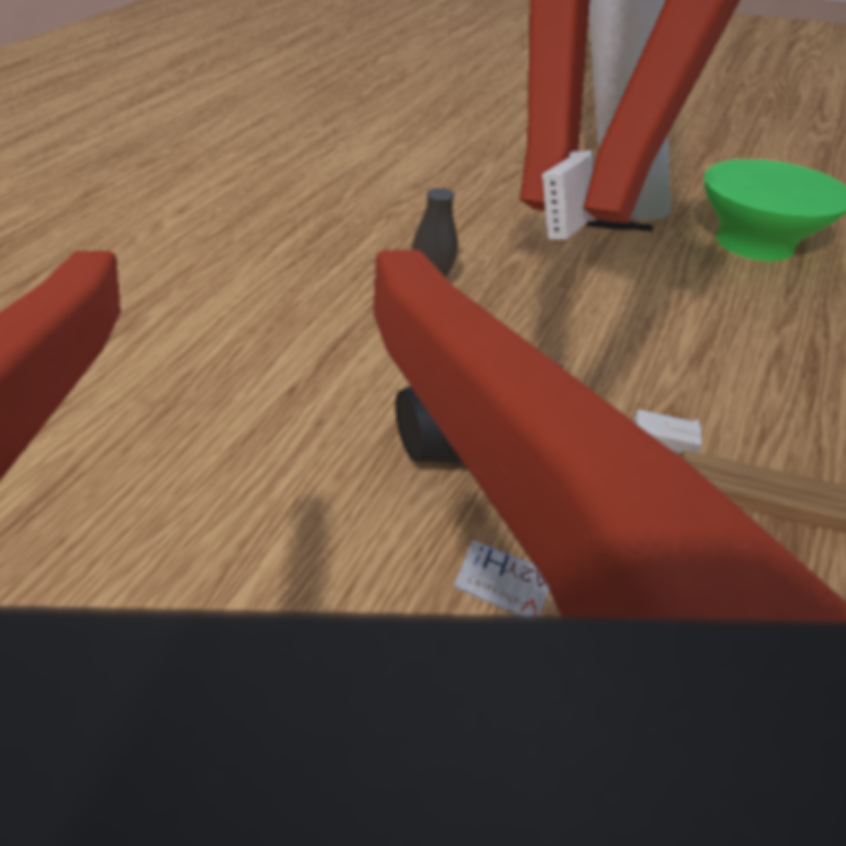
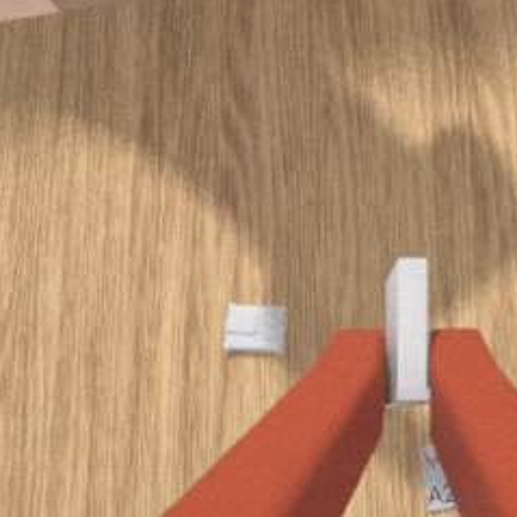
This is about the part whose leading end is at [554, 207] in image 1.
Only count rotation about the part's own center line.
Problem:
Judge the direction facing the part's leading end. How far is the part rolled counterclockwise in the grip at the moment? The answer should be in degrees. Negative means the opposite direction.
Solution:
+10

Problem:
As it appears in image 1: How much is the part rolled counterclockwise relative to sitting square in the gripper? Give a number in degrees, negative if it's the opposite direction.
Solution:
+10

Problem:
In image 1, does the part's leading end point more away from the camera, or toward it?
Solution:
toward
